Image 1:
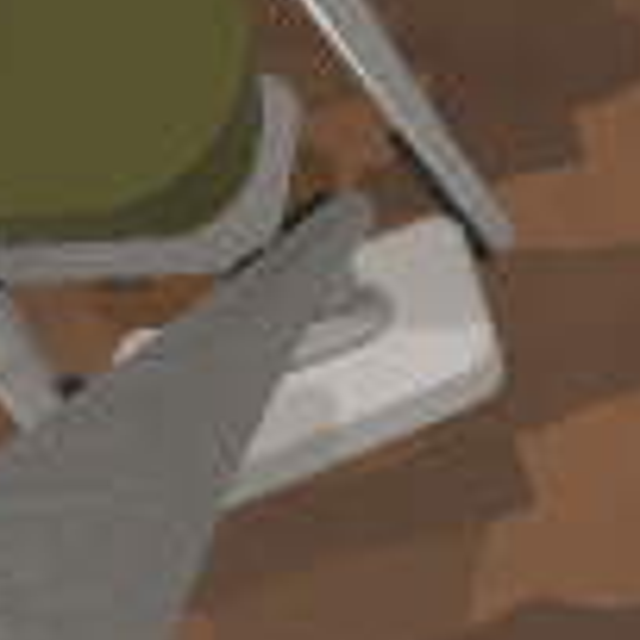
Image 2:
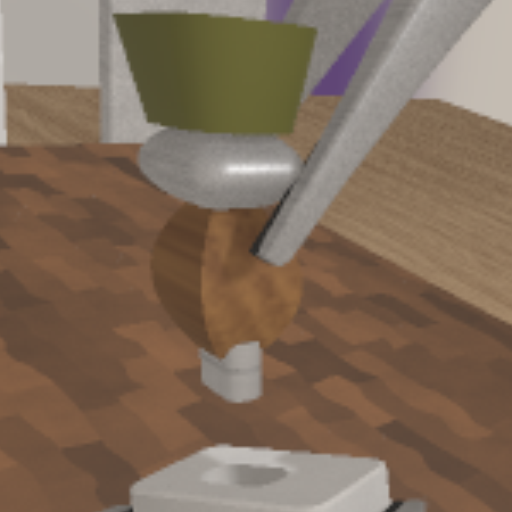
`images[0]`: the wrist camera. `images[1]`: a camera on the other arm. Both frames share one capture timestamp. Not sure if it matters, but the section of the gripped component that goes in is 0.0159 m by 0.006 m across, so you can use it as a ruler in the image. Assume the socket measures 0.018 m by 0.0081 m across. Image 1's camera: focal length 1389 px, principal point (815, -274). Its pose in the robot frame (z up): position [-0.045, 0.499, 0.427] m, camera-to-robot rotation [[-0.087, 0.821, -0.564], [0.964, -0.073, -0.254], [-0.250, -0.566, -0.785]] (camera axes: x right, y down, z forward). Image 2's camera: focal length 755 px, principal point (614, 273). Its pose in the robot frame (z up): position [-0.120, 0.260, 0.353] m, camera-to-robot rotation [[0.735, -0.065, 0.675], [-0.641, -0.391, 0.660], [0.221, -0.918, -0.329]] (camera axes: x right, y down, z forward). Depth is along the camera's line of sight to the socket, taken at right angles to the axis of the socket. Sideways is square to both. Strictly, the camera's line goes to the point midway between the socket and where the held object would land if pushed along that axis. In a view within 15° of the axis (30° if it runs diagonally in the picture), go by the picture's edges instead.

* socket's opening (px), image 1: (322, 329)
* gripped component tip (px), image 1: (295, 289)
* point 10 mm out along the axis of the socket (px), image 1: (307, 306)
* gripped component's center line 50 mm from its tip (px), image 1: (100, 144)
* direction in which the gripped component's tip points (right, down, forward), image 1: [0.06, 0.60, 0.80]
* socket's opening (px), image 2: (244, 474)
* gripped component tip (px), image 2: (231, 388)
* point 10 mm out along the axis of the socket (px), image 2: (236, 424)
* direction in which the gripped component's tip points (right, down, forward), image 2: [-0.07, 0.97, 0.22]
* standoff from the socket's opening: 17.1 mm
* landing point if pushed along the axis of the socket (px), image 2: (244, 474)
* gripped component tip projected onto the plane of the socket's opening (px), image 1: (322, 330)
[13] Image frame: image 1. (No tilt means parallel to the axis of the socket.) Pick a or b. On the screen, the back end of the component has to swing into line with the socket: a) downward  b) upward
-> b
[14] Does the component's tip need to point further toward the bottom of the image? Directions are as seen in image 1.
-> Yes
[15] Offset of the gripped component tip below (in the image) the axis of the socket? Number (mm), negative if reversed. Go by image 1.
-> 0.1
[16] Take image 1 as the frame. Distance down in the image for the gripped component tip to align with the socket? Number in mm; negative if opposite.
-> -0.1
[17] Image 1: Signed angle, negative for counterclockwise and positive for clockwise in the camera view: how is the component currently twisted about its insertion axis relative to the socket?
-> 22°
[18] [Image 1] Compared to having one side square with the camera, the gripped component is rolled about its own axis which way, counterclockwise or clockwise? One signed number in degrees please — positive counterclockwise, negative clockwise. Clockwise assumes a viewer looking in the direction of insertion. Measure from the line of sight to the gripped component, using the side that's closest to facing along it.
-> 34
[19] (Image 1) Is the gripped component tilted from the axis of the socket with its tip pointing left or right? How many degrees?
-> right, 8°
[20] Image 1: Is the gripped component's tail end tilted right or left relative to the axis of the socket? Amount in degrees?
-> left, 8°
